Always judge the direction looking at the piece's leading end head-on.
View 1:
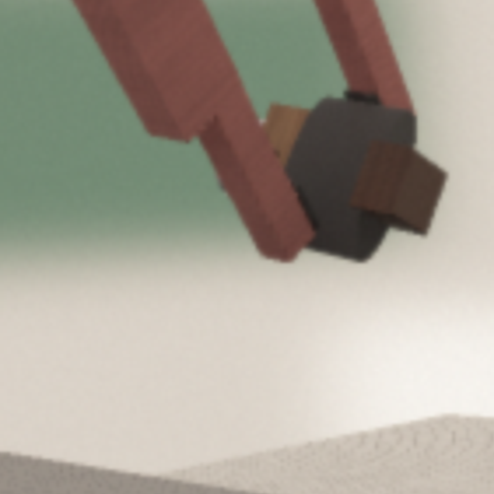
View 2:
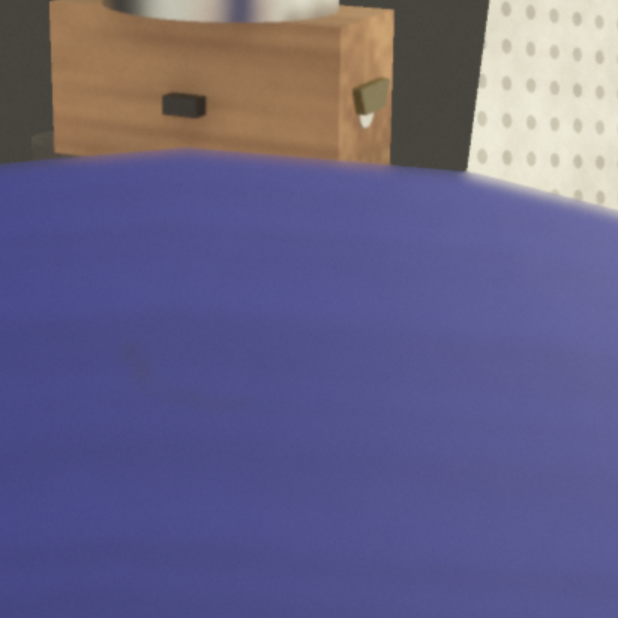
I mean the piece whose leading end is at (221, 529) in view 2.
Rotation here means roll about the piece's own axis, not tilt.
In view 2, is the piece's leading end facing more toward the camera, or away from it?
away
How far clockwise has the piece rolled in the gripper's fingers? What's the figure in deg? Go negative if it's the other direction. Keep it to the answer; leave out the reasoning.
-28
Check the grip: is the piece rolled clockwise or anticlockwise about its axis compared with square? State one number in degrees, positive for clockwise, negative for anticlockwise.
-28
